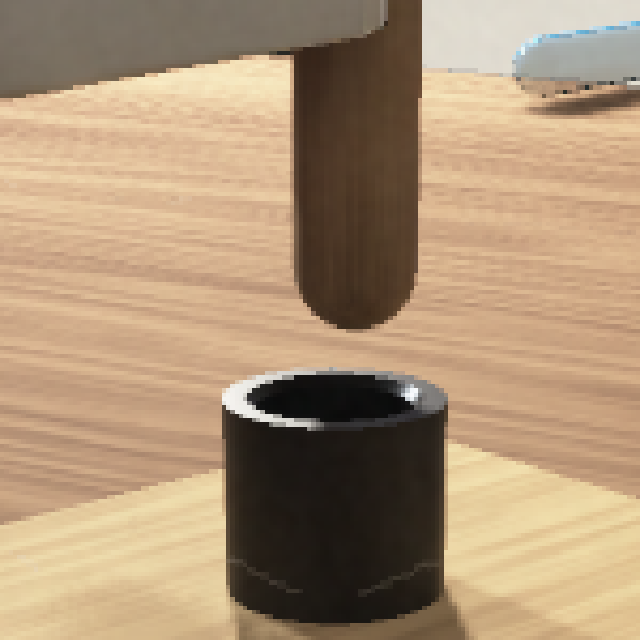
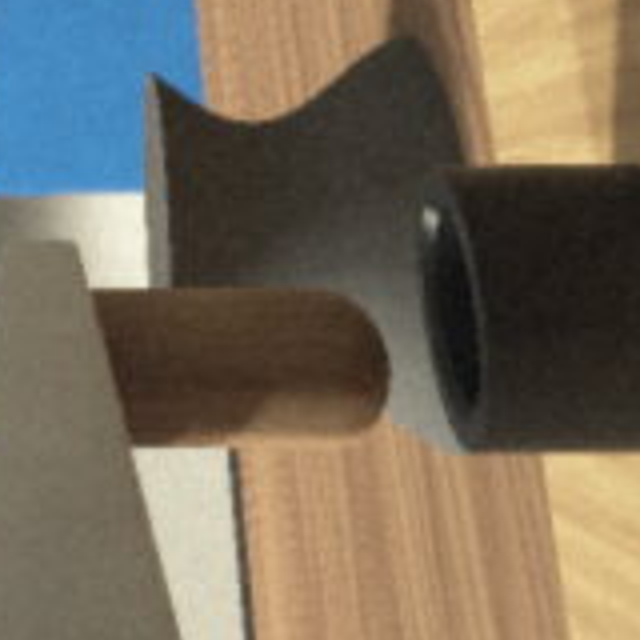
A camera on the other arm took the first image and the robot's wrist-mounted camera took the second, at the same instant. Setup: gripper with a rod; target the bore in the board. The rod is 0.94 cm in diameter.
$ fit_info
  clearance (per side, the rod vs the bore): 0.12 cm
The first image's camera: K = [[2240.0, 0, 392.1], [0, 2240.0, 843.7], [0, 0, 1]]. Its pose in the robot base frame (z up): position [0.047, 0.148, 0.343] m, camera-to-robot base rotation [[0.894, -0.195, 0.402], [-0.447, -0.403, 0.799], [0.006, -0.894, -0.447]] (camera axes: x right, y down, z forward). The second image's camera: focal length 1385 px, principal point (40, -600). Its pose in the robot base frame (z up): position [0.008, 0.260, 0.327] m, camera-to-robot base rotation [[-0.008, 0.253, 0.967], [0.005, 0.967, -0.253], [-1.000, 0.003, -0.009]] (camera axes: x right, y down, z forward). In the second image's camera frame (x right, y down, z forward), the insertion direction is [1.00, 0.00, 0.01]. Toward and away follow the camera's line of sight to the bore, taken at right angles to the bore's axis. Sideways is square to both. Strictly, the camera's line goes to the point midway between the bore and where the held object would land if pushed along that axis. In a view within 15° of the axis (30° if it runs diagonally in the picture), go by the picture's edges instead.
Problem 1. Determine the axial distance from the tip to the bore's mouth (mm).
3.5
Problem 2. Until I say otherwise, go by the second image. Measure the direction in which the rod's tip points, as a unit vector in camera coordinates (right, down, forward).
[1.00, -0.01, 0.00]
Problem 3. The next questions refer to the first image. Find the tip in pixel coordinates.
(354, 327)
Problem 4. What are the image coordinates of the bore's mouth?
(334, 396)
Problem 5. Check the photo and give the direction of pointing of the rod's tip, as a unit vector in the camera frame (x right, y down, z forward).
[-0.02, 0.90, 0.44]
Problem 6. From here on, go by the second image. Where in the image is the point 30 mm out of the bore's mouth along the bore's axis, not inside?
(14, 307)
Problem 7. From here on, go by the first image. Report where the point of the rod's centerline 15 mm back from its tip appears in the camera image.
(356, 122)
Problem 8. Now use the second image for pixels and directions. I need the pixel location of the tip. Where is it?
(387, 365)
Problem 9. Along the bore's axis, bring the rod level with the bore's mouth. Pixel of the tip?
(437, 364)
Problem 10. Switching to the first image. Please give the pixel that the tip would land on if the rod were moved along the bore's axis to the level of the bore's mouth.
(355, 373)
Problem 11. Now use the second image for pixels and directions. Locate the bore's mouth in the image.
(448, 303)
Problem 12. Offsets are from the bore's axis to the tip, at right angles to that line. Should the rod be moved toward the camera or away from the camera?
toward the camera
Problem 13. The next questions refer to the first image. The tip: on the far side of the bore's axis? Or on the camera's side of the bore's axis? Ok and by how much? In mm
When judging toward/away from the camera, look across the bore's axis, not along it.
6.6 mm to the far side
